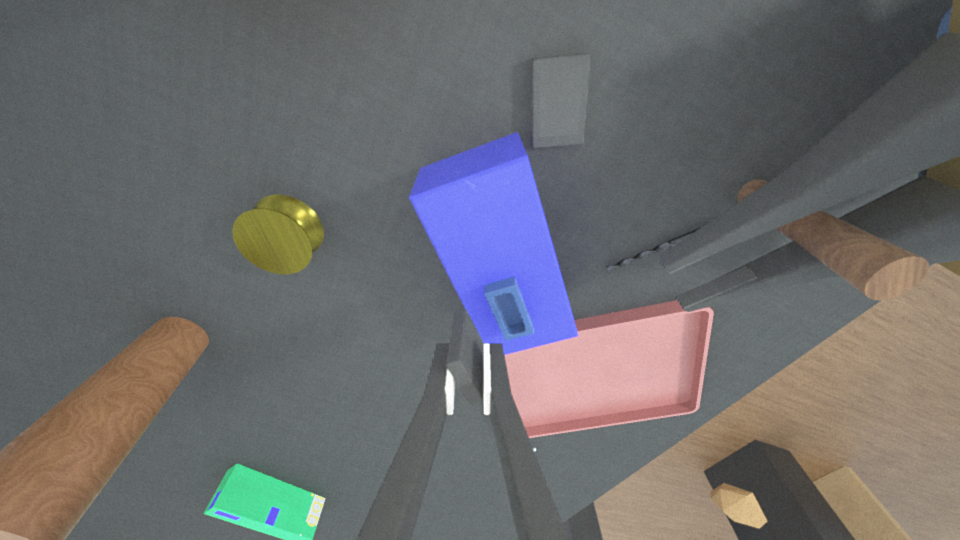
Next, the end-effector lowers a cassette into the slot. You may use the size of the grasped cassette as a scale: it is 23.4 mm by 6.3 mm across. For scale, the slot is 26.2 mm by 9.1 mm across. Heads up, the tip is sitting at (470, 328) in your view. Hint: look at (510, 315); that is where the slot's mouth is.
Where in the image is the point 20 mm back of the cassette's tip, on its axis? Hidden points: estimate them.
(467, 357)
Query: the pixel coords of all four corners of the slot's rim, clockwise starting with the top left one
(492, 297), (511, 292), (526, 331), (509, 336)
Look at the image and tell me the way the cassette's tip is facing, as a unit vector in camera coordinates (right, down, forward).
[0.03, -0.46, 0.89]
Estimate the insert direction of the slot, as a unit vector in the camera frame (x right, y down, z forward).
[-0.01, -0.57, 0.82]
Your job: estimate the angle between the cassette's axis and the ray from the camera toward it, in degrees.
37
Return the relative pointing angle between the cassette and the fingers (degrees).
5
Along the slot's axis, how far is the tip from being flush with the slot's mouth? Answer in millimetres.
4 mm
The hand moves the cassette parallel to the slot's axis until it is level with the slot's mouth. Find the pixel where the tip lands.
(470, 323)
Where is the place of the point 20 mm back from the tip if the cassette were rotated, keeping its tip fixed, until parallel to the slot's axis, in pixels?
(469, 361)
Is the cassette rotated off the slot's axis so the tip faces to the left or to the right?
Right
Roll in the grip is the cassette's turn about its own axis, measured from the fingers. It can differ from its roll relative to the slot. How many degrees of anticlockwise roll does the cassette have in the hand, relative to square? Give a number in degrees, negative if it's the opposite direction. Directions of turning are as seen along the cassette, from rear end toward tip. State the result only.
23
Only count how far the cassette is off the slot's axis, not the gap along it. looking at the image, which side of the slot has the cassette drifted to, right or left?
left
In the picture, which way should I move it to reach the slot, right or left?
right
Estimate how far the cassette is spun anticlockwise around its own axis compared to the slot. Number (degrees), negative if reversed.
3
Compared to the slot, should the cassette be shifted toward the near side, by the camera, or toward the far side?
Toward the near side, 4 mm.
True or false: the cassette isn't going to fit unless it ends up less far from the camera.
True
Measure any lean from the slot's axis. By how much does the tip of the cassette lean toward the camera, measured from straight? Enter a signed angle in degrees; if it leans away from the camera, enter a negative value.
-7°
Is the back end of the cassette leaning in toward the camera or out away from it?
toward
